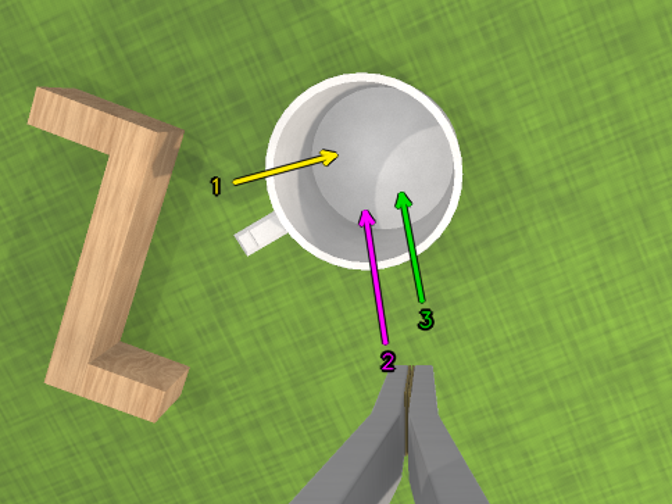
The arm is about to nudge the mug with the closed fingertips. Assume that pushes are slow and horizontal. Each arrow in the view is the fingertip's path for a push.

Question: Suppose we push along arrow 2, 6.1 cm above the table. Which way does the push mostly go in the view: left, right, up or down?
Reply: up

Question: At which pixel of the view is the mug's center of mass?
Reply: [367, 169]

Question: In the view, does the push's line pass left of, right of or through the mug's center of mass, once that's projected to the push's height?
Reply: Through it

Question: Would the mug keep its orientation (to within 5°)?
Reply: Yes
